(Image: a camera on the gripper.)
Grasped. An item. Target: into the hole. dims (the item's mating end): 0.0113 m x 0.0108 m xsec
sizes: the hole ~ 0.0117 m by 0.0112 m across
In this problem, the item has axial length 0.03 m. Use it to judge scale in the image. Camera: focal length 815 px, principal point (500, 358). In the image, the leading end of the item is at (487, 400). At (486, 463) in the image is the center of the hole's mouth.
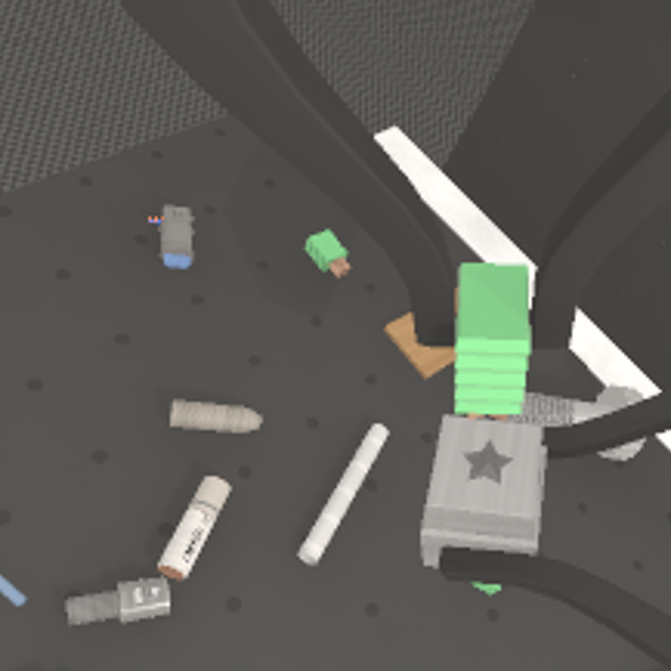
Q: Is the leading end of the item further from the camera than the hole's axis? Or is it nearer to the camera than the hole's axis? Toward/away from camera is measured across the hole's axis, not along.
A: nearer

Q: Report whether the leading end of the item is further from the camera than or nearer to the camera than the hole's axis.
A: nearer

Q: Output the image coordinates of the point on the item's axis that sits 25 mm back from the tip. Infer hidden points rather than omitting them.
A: (492, 318)

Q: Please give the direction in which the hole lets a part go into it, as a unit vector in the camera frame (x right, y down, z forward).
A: [-0.03, 0.63, 0.78]

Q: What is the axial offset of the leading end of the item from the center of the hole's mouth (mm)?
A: 30 mm

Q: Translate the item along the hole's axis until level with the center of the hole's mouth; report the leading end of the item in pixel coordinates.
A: (485, 481)

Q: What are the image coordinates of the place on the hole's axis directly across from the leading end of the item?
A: (488, 381)

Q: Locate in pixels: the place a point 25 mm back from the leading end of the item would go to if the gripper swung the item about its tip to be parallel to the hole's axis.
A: (489, 312)
